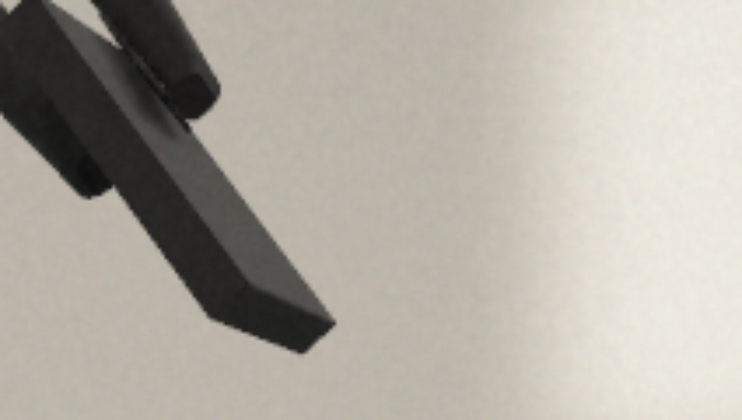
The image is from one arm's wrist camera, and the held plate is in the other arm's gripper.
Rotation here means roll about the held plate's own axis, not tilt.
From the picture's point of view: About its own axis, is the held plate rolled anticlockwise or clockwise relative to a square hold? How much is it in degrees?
13.2 degrees anticlockwise
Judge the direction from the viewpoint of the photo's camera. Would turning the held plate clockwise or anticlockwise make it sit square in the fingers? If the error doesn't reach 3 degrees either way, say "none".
clockwise
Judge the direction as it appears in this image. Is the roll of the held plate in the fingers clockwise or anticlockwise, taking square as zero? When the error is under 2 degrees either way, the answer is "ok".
anticlockwise
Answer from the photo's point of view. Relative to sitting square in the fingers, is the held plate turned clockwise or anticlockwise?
anticlockwise
